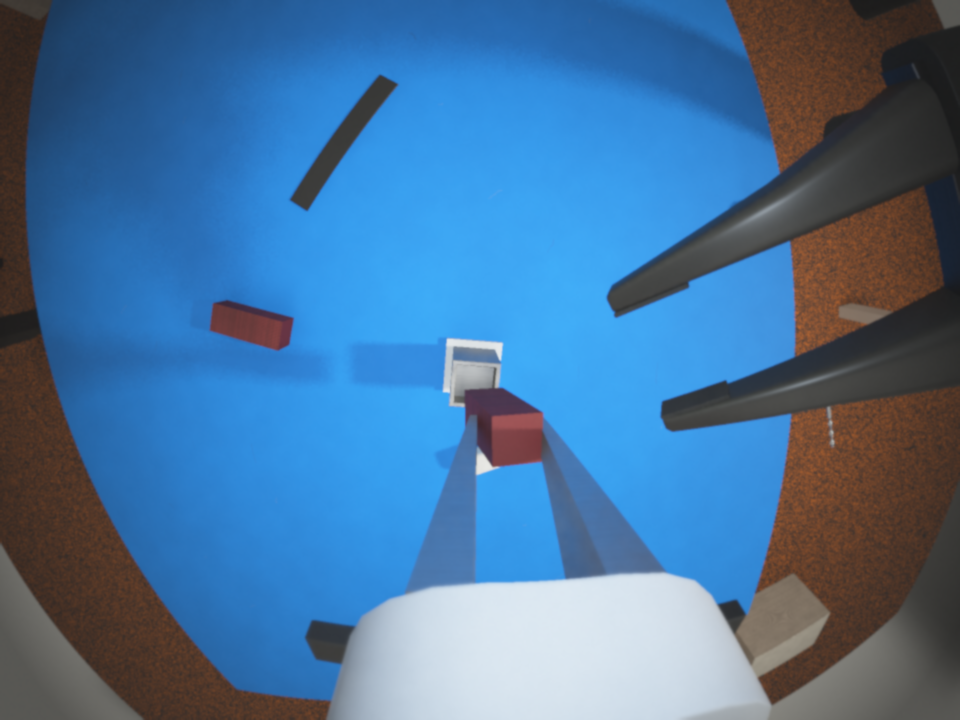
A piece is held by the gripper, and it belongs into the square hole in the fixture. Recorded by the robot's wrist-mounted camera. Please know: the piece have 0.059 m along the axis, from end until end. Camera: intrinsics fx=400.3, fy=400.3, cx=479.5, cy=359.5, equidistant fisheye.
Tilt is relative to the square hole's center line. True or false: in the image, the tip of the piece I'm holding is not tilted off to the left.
False
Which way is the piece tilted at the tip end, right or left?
Left
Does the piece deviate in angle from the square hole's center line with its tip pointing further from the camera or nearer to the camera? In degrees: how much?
further, 6.3°
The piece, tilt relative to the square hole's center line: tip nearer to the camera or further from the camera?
further
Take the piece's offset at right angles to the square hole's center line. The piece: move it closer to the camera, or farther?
Closer
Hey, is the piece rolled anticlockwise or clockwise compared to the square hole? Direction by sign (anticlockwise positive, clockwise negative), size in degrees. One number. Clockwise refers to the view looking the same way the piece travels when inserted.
5.2
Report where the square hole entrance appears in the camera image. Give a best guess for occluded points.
[474, 385]
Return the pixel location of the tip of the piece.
[484, 407]
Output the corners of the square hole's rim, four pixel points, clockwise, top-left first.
[456, 364], [496, 367], [492, 405], [453, 402]
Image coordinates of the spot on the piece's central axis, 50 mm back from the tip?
[511, 433]
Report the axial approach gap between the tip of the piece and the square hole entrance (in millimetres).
28.2 mm
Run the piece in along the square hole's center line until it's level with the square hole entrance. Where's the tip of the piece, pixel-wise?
[481, 391]
